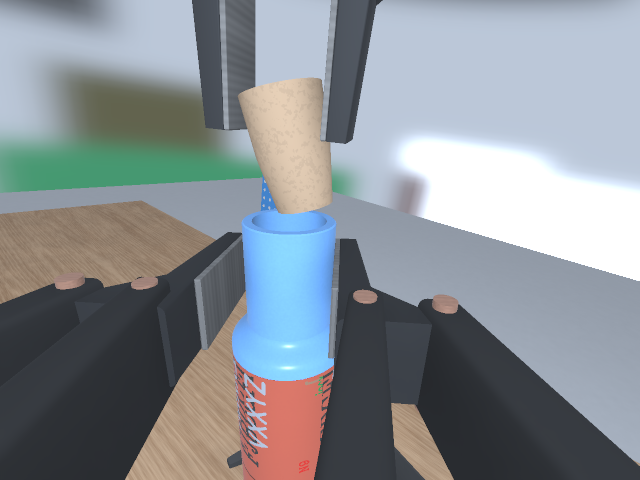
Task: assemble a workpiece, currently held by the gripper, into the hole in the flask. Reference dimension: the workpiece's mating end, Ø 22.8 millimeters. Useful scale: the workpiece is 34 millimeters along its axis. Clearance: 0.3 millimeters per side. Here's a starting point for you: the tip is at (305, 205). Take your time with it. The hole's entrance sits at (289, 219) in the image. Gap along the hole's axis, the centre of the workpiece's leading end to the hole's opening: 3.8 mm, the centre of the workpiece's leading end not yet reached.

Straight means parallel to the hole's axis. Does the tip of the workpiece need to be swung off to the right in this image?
No.
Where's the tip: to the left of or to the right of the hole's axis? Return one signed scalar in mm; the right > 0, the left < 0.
4.9
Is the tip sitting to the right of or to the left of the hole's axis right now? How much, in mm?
4.9 mm right
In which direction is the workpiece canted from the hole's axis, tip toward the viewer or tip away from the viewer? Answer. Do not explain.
Toward
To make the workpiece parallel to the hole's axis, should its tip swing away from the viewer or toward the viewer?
Away
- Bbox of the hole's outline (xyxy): [251, 210, 326, 231]
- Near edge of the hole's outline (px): (288, 231)
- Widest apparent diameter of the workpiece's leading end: 56 px
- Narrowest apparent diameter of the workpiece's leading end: 11 px
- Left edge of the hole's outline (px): (252, 219)
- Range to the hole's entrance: 9.8 cm
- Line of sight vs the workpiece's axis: 78 degrees
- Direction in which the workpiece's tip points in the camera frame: [0.18, 0.92, 0.34]
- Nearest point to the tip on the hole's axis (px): (289, 208)
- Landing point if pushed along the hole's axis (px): (305, 217)
